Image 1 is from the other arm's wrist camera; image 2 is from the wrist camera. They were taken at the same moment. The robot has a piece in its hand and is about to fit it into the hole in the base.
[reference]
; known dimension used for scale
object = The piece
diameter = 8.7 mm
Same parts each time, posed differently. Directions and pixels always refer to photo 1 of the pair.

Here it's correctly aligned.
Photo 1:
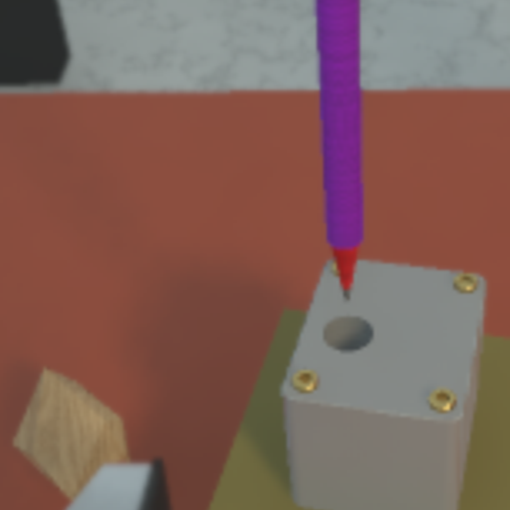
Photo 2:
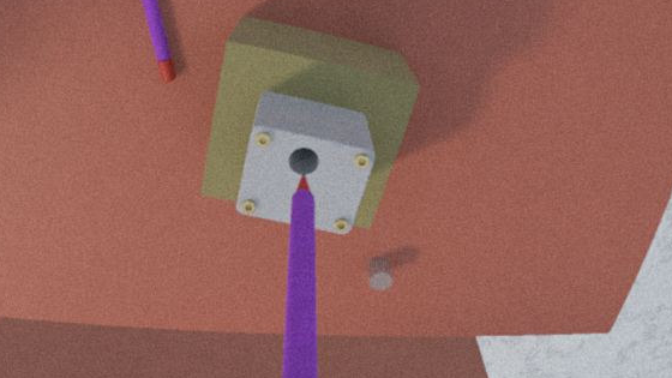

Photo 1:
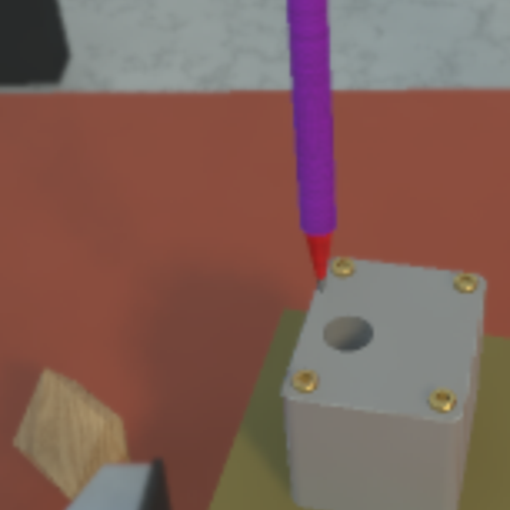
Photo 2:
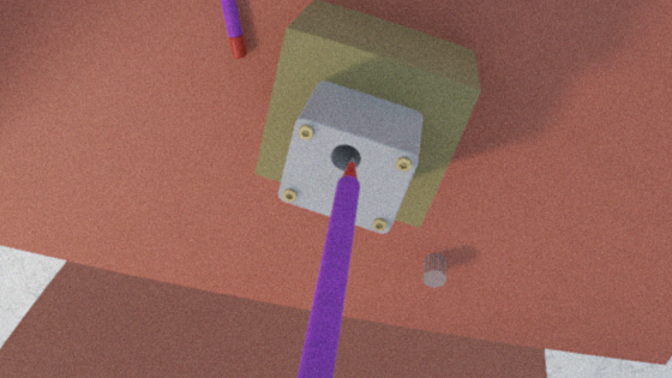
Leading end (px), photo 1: (321, 292)
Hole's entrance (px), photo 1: (348, 333)
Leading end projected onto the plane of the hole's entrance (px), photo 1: (323, 322)
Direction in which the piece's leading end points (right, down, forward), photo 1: [0.01, 0.78, 0.63]

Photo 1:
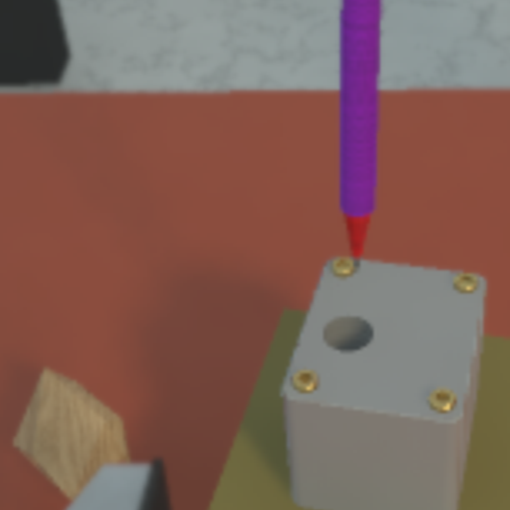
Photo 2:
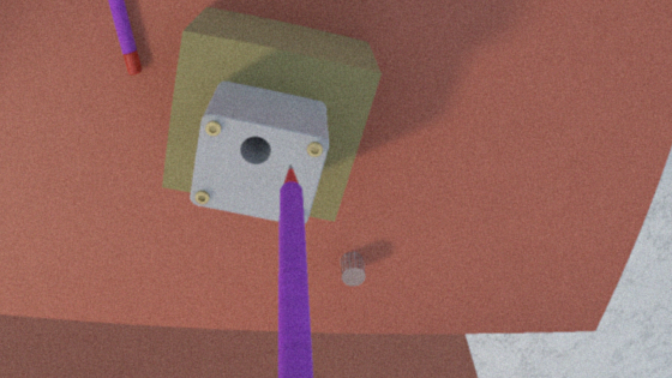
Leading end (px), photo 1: (356, 270)
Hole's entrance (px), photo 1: (348, 333)
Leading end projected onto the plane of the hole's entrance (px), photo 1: (357, 293)
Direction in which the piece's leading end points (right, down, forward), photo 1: [-0.02, 0.76, 0.65]
